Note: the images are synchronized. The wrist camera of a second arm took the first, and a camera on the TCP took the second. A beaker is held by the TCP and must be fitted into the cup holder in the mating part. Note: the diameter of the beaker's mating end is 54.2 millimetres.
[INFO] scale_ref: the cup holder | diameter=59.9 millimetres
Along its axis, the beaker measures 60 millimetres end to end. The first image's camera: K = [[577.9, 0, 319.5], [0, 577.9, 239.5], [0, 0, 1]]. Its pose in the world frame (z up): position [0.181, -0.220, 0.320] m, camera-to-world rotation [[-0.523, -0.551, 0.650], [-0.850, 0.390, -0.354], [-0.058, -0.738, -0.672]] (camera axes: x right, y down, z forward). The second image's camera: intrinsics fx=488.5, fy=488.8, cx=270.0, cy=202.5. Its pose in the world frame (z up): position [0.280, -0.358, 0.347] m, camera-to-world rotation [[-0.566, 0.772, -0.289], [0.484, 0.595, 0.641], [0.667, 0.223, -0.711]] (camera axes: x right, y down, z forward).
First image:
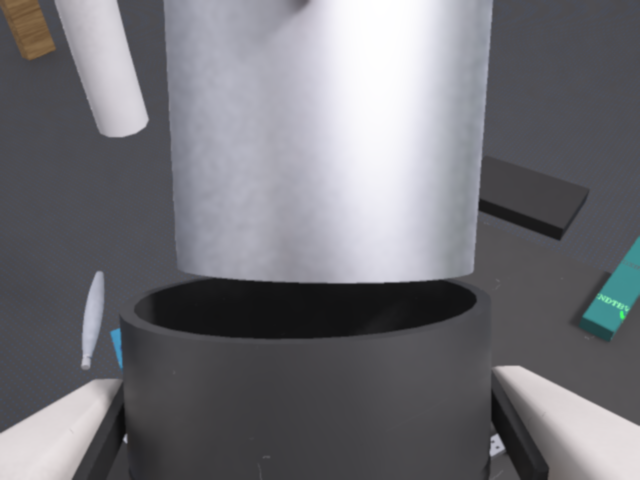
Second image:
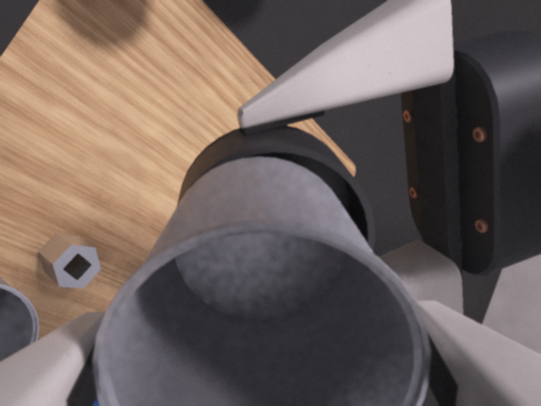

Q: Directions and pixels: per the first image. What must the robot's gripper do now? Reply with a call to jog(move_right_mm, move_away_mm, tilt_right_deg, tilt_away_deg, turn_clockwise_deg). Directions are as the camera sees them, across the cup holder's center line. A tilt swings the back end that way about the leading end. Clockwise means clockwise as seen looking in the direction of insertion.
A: jog(-3.5, -4.4, -2, -3, 0)
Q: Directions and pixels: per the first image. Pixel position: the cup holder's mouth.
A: (306, 294)
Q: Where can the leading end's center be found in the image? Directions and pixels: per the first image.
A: (324, 266)
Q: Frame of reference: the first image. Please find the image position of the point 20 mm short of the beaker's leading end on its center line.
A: (326, 159)
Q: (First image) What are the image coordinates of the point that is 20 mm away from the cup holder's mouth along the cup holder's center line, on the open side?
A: (303, 184)
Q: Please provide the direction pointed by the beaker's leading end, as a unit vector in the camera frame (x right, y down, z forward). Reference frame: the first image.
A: [-0.01, 1.00, 0.04]
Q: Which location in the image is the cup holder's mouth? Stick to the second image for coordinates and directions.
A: (274, 244)
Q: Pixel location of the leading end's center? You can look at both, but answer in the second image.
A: (259, 243)
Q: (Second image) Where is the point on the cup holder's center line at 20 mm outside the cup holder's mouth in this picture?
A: (282, 276)
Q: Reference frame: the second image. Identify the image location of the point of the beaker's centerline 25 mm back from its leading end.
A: (261, 285)
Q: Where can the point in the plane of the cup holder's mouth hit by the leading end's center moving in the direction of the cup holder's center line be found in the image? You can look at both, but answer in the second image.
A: (258, 237)
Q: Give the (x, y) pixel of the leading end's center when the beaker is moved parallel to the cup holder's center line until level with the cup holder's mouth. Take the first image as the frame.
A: (325, 289)
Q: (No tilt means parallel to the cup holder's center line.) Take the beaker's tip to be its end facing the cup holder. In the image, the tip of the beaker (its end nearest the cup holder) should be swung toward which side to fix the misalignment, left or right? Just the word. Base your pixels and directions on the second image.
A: left
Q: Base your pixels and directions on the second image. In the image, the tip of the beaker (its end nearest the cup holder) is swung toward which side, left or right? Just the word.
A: right
